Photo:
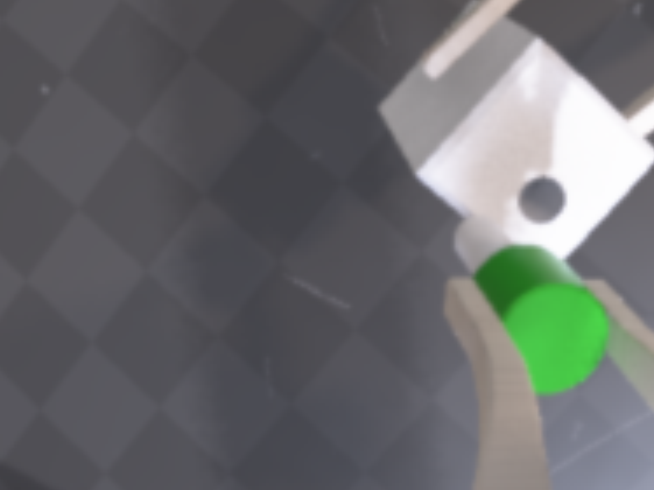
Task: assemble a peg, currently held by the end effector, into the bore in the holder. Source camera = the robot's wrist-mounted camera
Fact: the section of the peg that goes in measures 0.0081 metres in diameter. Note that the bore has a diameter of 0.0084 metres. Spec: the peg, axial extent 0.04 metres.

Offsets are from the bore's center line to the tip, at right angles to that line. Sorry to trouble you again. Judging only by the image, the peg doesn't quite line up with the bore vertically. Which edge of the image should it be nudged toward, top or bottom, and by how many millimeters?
Top, 6.7 mm
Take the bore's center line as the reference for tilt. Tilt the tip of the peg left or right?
Right
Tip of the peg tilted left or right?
Left
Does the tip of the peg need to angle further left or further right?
Further right
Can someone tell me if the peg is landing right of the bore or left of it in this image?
It's landing left of it.
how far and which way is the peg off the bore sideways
10.4 mm left
